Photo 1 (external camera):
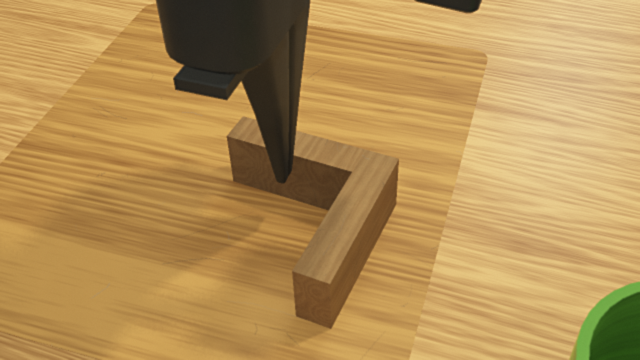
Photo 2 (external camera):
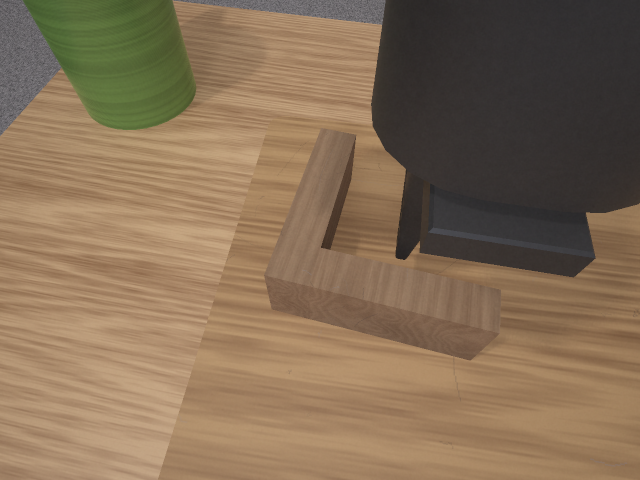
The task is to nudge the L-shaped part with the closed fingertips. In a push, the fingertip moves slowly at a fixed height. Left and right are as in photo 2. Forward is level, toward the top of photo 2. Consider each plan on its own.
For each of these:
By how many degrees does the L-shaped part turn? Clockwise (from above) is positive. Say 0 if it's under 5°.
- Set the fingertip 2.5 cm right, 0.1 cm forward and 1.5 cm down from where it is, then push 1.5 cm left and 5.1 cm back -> 34
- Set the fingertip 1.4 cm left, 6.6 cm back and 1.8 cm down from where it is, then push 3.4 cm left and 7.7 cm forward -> 23
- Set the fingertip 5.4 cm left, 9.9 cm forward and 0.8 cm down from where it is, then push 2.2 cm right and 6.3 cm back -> 9
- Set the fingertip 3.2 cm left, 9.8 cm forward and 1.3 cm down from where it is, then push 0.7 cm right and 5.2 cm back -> 0
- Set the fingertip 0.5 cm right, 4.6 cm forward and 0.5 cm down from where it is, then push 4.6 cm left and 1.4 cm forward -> -22
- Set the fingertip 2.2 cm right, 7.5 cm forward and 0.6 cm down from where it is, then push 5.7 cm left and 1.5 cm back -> -16
